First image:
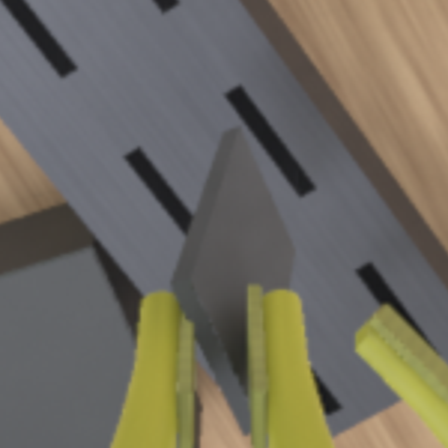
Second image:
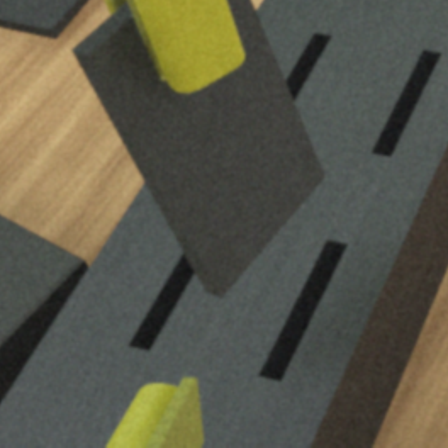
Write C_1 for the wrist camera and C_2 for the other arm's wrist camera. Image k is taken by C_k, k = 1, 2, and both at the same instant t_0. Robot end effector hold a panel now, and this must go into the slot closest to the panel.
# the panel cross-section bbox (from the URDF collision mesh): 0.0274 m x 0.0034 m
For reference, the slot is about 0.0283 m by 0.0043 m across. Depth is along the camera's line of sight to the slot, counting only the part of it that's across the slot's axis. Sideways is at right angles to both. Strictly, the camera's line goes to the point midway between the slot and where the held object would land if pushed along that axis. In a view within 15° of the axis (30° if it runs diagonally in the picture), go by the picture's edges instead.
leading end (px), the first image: x=260, y=191
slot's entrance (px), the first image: x=270, y=142
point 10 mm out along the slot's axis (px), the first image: x=271, y=165
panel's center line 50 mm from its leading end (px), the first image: x=218, y=356
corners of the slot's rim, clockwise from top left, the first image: x=222, y=94, x=240, y=83, x=317, y=188, x=300, y=198
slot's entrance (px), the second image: x=305, y=307
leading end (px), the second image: x=268, y=233
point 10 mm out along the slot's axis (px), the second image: x=291, y=275
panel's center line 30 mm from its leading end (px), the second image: x=204, y=99
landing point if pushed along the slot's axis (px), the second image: x=297, y=299
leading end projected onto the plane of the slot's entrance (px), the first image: x=259, y=142

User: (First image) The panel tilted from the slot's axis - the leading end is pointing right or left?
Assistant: right

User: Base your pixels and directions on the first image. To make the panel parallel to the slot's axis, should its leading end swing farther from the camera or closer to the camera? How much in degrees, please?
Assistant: 0°

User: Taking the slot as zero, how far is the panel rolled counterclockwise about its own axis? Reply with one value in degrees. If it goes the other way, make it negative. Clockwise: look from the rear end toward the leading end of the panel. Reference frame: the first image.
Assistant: -11

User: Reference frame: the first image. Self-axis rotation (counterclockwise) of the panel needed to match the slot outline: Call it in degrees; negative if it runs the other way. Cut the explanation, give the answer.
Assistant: 11

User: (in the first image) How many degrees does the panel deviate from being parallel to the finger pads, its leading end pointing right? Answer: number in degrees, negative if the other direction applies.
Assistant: 9

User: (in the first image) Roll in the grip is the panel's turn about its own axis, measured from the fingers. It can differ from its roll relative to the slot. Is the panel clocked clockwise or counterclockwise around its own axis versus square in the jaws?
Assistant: counterclockwise

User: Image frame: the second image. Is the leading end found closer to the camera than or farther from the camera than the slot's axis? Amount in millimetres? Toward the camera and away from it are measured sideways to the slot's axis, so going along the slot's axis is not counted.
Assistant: farther, 2.2 mm
